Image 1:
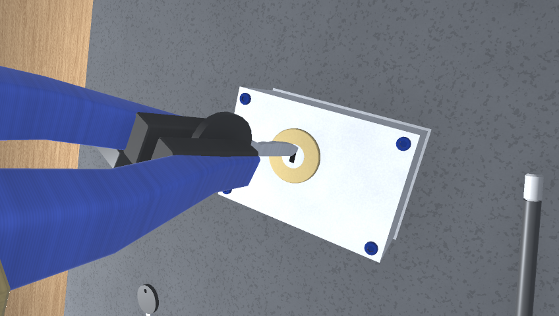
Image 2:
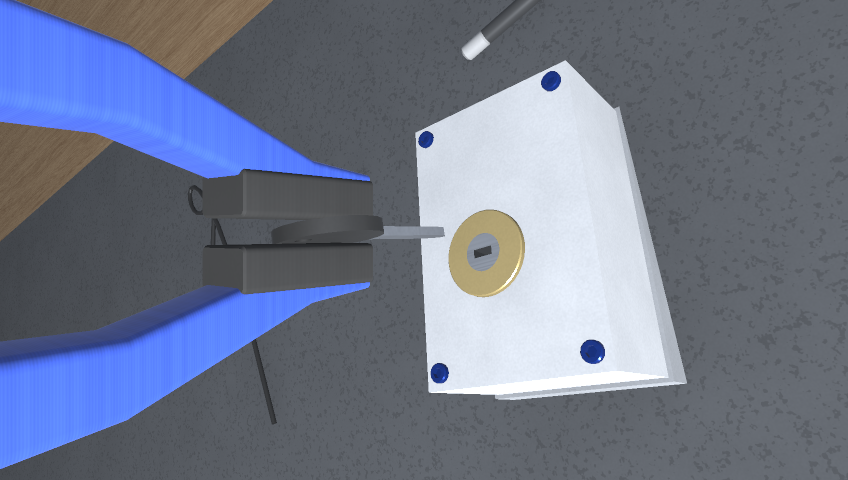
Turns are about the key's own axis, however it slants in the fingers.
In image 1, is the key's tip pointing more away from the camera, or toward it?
Away

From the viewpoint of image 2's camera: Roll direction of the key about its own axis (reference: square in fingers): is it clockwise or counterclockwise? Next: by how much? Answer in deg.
11 degrees counterclockwise

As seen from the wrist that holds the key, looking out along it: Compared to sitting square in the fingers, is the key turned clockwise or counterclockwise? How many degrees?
11 degrees counterclockwise

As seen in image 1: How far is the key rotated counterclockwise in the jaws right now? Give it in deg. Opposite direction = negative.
11
